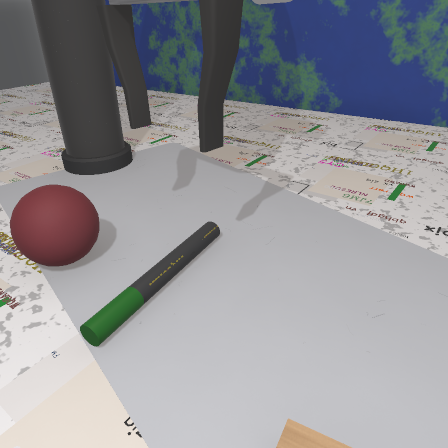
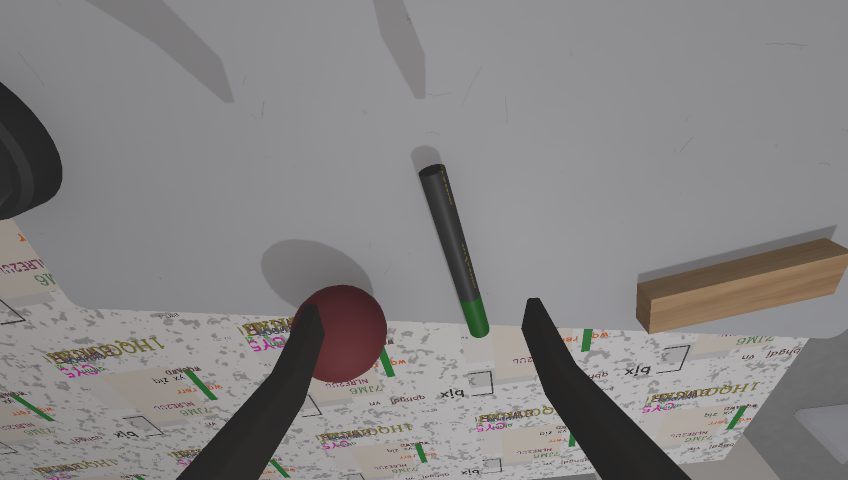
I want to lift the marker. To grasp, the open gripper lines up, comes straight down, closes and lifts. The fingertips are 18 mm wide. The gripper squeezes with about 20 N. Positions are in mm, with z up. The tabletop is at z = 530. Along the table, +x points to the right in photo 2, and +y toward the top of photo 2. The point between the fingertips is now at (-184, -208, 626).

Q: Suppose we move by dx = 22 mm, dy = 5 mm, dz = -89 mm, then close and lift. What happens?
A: It's held firmly, and lifts cleanly.

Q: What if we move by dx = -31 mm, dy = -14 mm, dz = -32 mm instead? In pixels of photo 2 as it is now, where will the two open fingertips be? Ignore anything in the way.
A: (278, 292) and (438, 287)

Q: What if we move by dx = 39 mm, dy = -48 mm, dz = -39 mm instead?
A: (420, 328) and (557, 324)

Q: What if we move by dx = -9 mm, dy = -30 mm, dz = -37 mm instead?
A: (330, 308) and (478, 303)

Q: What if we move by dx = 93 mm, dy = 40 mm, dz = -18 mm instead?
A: (564, 204) and (773, 199)

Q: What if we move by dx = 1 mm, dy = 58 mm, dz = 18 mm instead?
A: (266, 208) and (590, 200)

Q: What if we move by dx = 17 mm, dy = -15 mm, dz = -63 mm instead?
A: (382, 256) and (517, 252)

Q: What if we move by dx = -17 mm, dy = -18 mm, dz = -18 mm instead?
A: (300, 319) and (470, 314)

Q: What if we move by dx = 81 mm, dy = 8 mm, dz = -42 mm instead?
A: (505, 241) and (665, 237)
